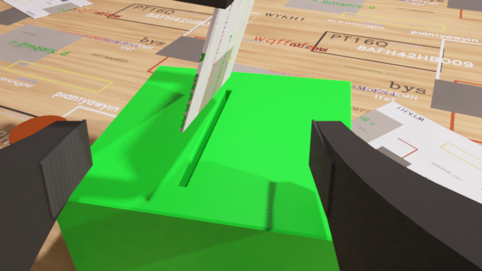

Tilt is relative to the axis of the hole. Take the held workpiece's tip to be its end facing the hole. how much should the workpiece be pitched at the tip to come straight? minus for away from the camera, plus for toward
-8.2°

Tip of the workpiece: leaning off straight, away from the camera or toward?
Toward

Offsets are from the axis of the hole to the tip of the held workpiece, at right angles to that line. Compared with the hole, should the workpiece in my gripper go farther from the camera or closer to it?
It should go farther from the camera.

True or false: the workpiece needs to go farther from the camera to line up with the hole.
True

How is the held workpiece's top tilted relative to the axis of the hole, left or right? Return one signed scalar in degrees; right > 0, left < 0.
+19.9

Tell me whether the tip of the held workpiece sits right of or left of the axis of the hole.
Right

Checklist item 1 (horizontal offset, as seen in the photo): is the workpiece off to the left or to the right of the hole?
Right

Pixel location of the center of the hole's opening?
[209, 129]

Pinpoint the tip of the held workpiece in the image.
[209, 98]

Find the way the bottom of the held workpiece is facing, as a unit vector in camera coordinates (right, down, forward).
[-0.31, 0.86, 0.41]

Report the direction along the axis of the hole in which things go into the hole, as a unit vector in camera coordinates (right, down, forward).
[0.02, 0.81, 0.58]

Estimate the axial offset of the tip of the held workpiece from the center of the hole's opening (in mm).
17.0 mm

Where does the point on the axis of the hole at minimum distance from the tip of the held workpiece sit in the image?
[205, 83]

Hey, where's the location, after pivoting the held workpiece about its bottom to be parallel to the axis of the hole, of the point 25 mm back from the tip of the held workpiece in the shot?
[203, 13]

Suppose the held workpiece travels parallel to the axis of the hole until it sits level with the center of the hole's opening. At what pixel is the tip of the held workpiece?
[212, 145]
